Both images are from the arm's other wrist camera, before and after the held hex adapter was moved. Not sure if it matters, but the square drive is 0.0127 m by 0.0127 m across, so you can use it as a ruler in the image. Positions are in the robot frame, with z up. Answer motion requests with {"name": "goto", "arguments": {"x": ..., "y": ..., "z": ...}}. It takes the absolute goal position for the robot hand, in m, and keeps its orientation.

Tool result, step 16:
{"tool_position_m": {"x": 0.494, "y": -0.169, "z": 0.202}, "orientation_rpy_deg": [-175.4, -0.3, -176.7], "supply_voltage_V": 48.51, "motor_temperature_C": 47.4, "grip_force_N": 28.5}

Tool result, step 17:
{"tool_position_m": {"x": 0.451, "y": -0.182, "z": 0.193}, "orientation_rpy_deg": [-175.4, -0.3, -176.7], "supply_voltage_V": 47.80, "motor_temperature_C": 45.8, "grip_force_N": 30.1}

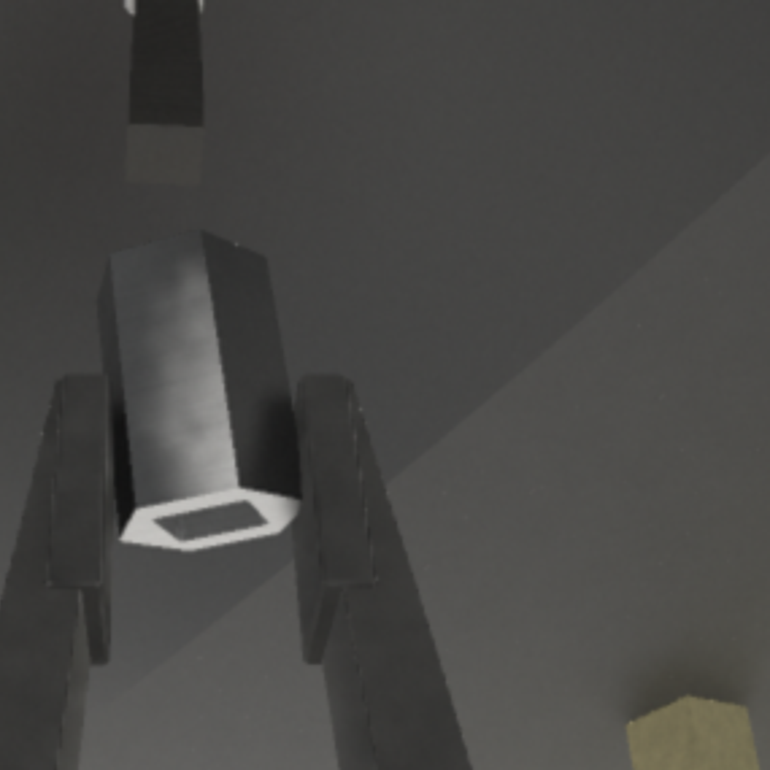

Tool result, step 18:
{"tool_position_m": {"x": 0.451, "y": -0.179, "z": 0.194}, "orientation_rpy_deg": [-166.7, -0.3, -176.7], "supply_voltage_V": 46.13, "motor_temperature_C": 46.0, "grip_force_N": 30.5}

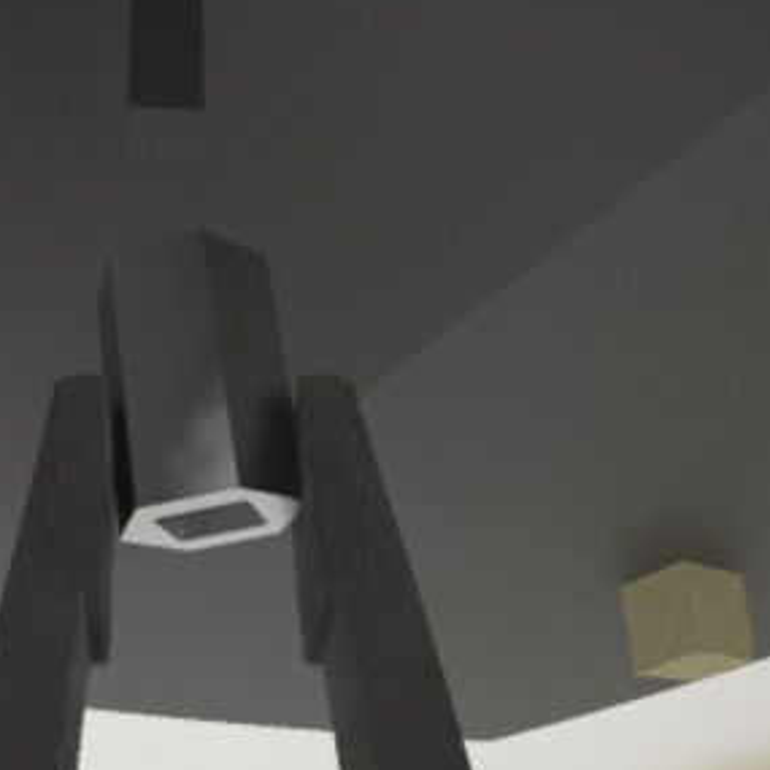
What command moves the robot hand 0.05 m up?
{"name": "goto", "arguments": {"x": 0.451, "y": -0.179, "z": 0.244}}
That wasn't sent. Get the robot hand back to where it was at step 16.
{"name": "goto", "arguments": {"x": 0.494, "y": -0.169, "z": 0.202}}
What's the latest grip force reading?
30.5 N
